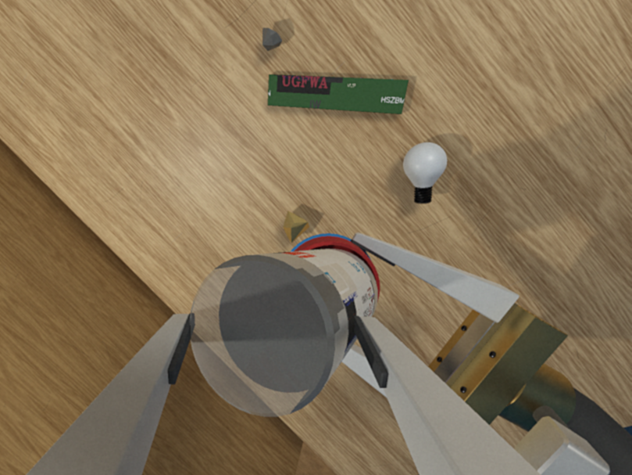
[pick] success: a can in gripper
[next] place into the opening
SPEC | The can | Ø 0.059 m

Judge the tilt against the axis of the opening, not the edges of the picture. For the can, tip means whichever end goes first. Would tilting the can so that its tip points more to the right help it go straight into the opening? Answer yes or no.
no

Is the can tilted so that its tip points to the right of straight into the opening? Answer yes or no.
yes

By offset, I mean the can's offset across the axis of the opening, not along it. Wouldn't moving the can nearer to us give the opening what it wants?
No

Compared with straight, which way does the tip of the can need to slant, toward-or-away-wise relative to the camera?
Toward the camera

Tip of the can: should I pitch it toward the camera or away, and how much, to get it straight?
Toward, 16°

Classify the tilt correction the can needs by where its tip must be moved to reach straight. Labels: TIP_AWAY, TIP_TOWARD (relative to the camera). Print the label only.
TIP_TOWARD
